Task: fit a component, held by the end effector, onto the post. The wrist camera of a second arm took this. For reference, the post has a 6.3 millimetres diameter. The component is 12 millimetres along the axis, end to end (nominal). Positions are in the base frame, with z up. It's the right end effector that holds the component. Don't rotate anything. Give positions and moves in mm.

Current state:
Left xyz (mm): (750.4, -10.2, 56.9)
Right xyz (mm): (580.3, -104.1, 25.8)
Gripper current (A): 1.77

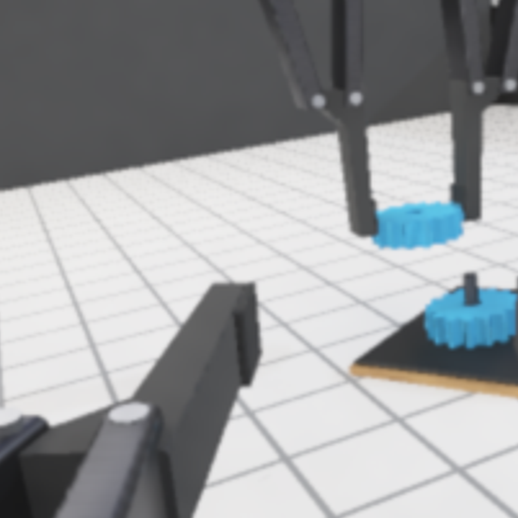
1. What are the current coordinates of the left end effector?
(750.4, -10.2, 56.9)
